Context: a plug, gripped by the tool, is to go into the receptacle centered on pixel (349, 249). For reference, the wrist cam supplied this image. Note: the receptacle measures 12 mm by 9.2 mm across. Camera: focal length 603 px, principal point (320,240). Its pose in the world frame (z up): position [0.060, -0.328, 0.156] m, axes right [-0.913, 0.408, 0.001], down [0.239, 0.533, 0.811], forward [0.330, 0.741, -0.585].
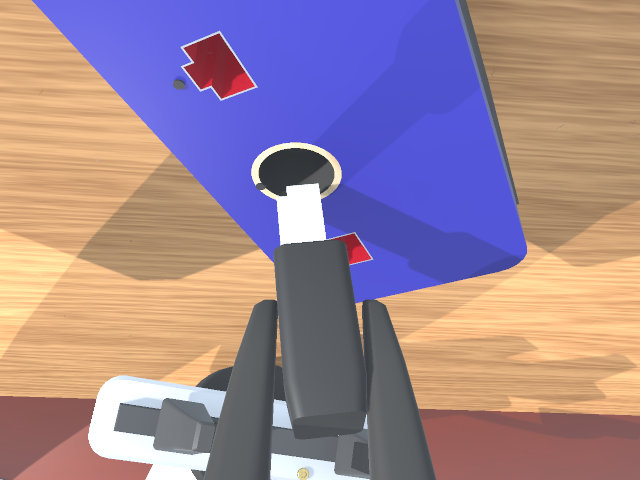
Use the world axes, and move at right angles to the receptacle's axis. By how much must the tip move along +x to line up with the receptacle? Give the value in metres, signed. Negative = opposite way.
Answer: -0.0009
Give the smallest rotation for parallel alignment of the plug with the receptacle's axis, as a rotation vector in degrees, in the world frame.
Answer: [5, 4, 0]
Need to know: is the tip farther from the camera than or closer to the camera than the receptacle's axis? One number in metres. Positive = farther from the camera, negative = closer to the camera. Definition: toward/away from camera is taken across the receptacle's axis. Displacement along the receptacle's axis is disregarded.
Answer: -0.0225
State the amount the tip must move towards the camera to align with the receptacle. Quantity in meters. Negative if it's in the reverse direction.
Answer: -0.0225
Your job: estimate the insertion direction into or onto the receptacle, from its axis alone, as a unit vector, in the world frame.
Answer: [0.00, 0.00, -1.00]
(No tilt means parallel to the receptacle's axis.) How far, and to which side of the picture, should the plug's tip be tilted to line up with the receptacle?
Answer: 6° to the right
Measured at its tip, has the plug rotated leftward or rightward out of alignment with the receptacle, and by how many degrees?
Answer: Leftward, 6°
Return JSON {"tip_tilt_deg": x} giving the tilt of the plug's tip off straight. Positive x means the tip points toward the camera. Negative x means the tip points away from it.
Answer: {"tip_tilt_deg": 3}
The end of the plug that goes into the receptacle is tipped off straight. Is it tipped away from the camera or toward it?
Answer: toward
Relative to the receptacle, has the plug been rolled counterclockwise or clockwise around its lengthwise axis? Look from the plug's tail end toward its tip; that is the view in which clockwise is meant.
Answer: clockwise
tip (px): (302,200)
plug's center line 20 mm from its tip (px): (312,283)
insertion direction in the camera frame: [0.00, -0.81, 0.58]
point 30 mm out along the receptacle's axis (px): (354,364)
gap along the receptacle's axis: 0.0029 m
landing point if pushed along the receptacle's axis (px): (303,190)
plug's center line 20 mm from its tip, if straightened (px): (301,281)
